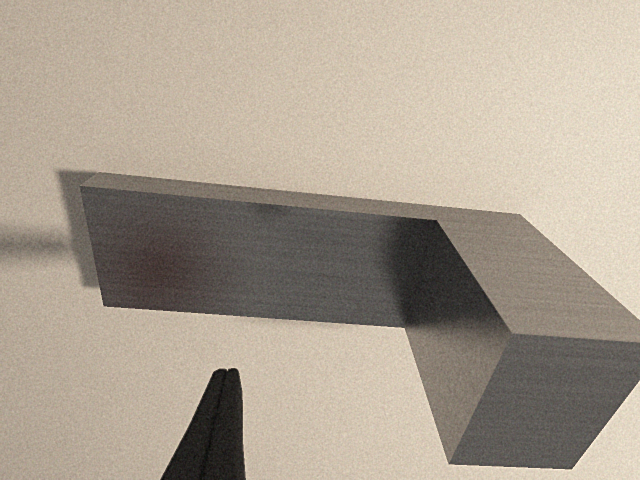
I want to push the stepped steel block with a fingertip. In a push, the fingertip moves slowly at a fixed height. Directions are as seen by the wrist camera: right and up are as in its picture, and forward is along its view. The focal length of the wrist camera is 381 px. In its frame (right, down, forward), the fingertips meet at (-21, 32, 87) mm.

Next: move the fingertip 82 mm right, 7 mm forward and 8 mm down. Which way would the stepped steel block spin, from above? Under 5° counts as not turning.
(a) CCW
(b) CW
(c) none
c

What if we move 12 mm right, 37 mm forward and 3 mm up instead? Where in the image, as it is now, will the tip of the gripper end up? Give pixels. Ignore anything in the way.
(292, 327)

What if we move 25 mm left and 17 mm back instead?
(68, 411)

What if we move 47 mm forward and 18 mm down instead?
(261, 381)
